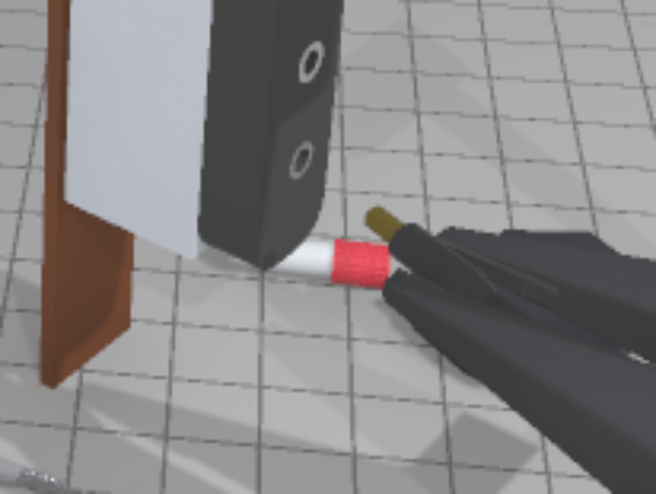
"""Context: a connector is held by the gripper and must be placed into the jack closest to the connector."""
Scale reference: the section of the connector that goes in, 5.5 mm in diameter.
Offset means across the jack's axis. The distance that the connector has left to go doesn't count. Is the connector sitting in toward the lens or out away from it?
in
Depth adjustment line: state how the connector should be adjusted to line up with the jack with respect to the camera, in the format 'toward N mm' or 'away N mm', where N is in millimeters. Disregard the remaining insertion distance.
away 6.0 mm
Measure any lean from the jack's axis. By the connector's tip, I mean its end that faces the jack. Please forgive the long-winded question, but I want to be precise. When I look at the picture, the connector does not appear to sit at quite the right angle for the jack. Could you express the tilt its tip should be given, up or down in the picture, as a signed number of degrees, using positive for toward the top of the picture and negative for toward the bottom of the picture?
-12°
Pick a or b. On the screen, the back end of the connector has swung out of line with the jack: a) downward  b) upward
a
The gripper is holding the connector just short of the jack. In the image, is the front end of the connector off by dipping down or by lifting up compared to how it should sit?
up
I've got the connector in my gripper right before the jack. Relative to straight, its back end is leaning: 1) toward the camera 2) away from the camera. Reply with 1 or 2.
1
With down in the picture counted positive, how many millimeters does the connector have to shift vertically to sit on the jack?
-5.1 mm
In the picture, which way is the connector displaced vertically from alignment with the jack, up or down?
Down
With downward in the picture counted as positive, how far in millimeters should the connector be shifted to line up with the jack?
-5.1 mm
